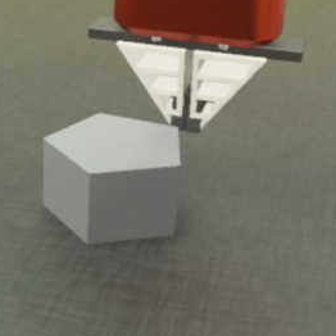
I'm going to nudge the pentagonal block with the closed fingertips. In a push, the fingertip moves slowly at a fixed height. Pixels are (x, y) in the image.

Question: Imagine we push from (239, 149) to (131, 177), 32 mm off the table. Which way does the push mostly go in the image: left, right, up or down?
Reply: left

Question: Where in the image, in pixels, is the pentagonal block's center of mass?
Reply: (116, 176)

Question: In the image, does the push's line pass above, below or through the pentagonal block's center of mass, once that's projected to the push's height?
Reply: Below it

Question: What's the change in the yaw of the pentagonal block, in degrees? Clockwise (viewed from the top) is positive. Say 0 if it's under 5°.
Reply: 36
